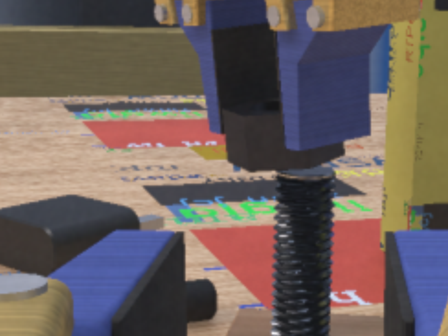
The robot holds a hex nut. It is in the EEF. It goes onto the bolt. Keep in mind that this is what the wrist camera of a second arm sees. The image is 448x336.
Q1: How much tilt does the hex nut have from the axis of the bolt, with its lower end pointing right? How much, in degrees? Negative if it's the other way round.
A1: 6.5
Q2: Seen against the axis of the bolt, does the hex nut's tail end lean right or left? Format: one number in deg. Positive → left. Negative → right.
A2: 6.5
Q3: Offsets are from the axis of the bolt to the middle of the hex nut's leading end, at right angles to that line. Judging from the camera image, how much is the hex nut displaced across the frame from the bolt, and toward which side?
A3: 5.0 mm toward the left
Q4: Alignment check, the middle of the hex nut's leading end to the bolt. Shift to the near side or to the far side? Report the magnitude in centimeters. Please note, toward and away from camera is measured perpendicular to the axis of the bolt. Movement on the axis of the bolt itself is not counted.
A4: Unclear from this view: probably between 0.50 cm to the near side and 0.60 cm to the far side. A closer look or another angle would help.
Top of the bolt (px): (305, 169)
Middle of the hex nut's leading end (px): (286, 159)
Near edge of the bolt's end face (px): (305, 175)
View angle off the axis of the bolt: 78.8°
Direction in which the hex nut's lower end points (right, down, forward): [0.07, 0.97, 0.22]
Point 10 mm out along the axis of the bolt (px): (307, 130)
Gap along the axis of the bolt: 0.33 cm
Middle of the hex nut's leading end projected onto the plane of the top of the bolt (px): (285, 172)
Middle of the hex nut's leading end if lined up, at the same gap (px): (306, 156)
